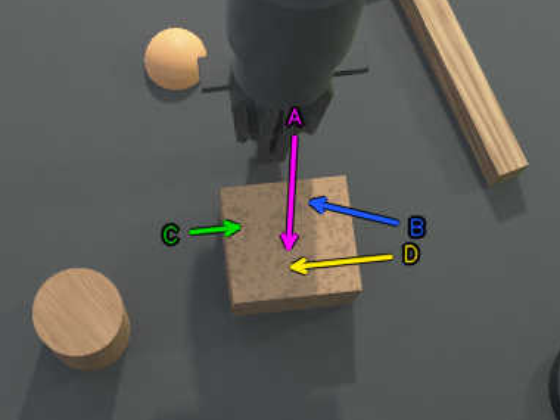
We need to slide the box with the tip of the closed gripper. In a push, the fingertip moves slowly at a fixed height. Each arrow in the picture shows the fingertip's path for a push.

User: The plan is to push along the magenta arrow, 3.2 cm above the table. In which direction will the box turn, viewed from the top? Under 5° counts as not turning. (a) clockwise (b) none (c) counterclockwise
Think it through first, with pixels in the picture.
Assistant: The push goes from [294, 137] to [288, 247].
In the picture, it goes mostly down.
The center of mass is at [287, 246]. Projected to the push's height, it's at [289, 241].
The push's line passes through the center of mass.
Pushing down, through the center of mass, slides it with almost no turn.
Answer: b
